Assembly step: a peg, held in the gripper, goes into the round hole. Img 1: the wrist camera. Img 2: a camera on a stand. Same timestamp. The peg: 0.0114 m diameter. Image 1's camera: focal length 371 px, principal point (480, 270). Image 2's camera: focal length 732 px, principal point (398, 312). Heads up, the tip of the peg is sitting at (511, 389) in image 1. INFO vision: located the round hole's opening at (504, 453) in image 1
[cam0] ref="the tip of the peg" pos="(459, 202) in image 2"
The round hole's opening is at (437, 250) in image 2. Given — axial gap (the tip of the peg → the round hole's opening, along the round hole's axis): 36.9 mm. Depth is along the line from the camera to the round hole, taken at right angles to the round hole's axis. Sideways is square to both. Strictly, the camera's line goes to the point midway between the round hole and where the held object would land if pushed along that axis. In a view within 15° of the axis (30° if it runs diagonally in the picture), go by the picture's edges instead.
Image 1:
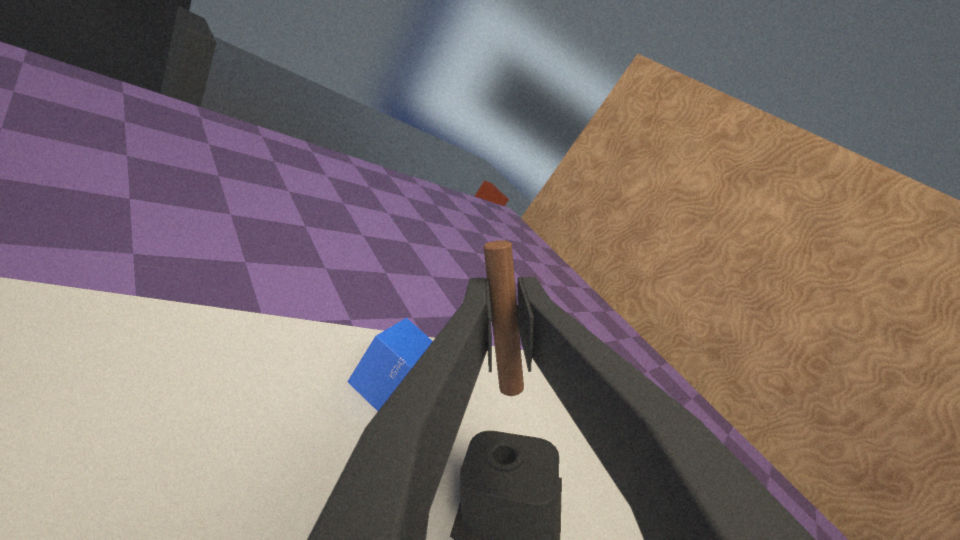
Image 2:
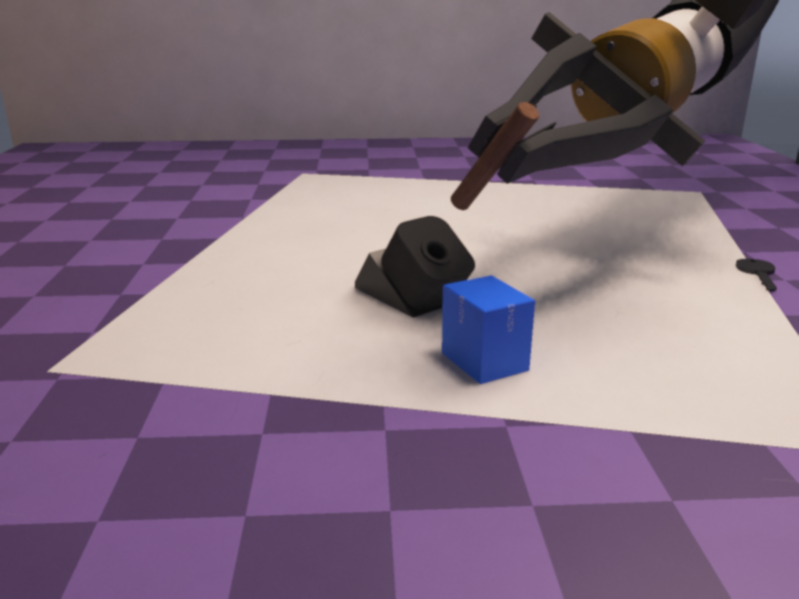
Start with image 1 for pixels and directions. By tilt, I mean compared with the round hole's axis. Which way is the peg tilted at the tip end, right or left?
Right
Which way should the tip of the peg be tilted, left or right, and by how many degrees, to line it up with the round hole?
Left, 5.5 degrees
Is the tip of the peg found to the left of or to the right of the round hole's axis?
right
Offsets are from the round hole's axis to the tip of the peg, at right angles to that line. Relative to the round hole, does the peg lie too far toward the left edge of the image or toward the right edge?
It lies too far toward the right edge.
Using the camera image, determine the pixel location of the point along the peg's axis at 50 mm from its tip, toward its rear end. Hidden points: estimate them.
(501, 288)
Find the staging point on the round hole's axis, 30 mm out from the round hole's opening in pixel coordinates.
(505, 402)
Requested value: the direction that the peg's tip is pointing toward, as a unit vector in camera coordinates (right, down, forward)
[0.11, 0.94, 0.32]
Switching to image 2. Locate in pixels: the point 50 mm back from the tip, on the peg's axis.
(508, 138)
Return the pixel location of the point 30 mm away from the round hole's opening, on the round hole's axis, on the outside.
(458, 214)
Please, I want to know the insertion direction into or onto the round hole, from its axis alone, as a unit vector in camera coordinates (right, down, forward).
[-0.35, 0.57, 0.74]
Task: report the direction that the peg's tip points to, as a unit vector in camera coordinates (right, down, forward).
[-0.41, 0.50, 0.76]
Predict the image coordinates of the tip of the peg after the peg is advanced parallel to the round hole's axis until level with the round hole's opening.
(432, 246)
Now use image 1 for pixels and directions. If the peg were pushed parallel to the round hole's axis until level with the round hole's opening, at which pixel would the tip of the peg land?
(510, 452)
